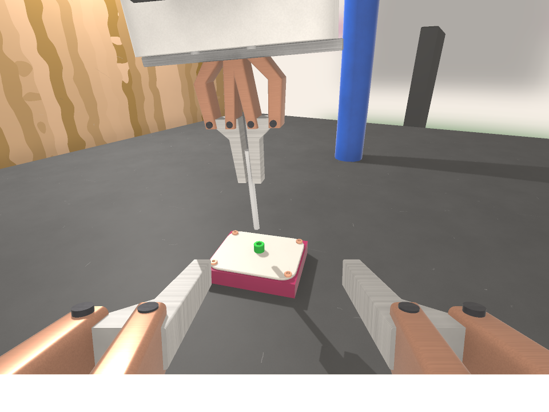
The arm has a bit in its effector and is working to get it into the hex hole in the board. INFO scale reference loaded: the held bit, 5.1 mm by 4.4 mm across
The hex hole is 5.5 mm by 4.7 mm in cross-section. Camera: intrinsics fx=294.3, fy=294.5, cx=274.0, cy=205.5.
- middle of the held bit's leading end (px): (256, 228)
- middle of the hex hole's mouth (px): (259, 243)
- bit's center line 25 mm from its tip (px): (253, 203)
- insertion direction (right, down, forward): [0.01, 0.90, 0.44]
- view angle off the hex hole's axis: 56°
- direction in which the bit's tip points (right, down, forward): [0.06, 0.83, 0.56]
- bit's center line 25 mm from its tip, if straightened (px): (255, 201)
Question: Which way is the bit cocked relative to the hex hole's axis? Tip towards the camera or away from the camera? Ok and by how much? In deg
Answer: 8° away
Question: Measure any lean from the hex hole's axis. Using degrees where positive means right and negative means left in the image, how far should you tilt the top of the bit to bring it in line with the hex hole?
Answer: 3°
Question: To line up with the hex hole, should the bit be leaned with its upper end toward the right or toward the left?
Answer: Its upper end should be leaned toward the right.
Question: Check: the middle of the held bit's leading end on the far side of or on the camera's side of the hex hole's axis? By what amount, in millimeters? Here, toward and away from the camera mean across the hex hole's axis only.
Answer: 2.3 mm to the camera's side
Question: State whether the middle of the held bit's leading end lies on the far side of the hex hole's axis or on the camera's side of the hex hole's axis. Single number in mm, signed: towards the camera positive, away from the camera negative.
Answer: 2.3
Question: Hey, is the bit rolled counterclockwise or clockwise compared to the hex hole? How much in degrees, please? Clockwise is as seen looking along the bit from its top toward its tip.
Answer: Unclear from this view: somewhere between 15° clockwise and 56° counterclockwise. I'd look again from closer, or from another side.
